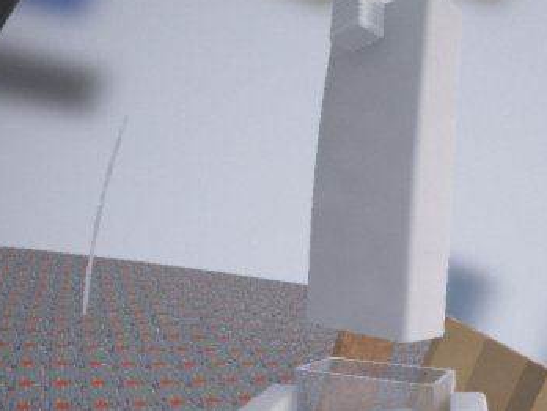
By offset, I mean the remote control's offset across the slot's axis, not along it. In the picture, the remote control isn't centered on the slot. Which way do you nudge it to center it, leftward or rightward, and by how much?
Rightward, 1.2 mm
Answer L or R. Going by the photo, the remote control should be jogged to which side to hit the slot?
R
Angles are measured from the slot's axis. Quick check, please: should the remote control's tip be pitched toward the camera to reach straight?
Yes
